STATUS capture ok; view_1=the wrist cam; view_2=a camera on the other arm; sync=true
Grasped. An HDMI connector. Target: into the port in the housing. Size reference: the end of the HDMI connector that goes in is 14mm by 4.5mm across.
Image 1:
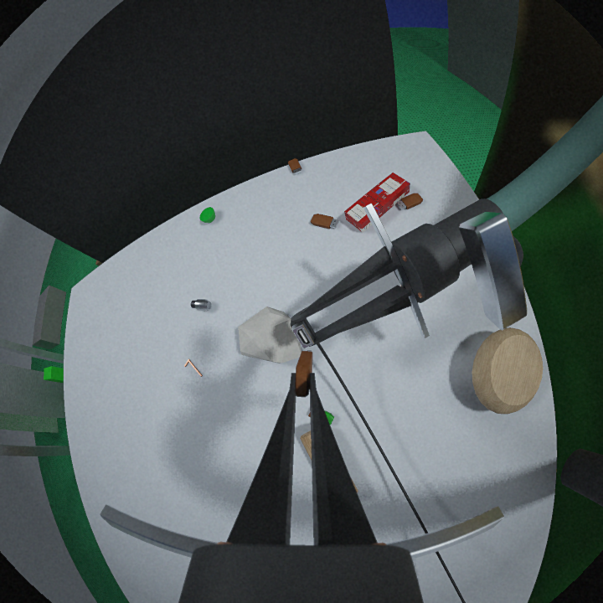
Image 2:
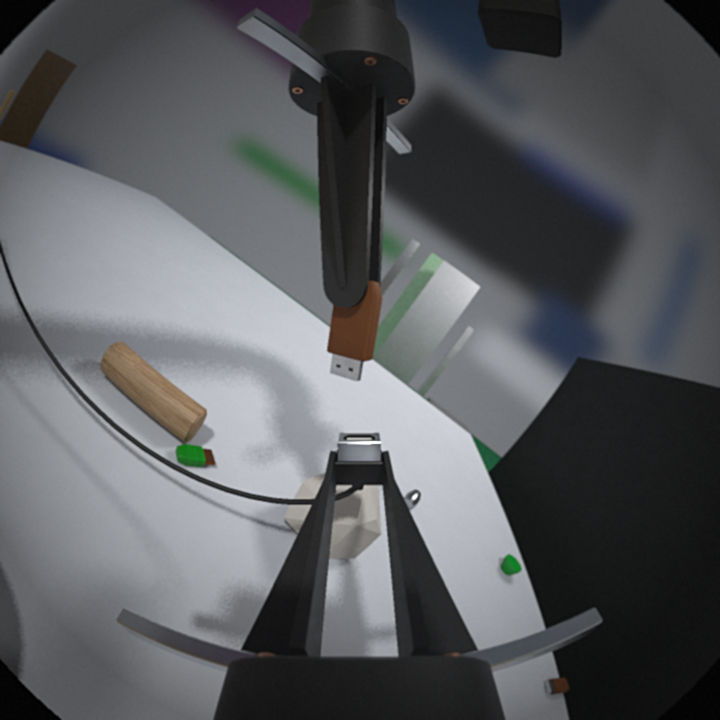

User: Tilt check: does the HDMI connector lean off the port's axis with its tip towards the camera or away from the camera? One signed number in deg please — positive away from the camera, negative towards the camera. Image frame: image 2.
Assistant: -1.9
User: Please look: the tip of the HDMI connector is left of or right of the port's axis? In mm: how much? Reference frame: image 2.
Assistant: Left, 5.7 mm
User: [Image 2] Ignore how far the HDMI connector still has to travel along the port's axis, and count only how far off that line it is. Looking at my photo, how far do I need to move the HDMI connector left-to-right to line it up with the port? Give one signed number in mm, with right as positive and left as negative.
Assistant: +5.7 mm
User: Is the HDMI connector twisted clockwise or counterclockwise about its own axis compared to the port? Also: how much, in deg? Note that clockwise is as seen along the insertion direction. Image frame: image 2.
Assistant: Clockwise, 29.8°
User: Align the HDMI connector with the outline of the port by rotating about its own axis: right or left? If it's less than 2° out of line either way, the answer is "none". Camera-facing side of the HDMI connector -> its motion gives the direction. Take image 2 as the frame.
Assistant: Right
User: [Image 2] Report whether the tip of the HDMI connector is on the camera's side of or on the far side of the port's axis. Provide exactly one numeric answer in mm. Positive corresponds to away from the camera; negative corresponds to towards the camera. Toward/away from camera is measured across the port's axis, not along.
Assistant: -0.6
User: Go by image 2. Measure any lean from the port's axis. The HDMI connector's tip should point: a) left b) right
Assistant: b
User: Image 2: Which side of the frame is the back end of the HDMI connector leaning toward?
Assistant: Right
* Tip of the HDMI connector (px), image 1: (308, 359)
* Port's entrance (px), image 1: (303, 337)
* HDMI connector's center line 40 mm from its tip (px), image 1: (301, 385)
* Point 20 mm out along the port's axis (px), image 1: (303, 347)
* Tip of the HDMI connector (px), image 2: (345, 376)
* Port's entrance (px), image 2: (359, 437)
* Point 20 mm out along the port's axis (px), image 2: (359, 396)
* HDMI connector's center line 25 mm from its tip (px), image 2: (354, 318)
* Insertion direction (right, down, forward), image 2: [0.00, 0.98, 0.22]
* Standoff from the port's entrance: 29.4 mm
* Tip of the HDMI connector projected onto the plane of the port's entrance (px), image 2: (346, 438)
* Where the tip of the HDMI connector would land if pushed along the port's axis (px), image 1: (307, 342)
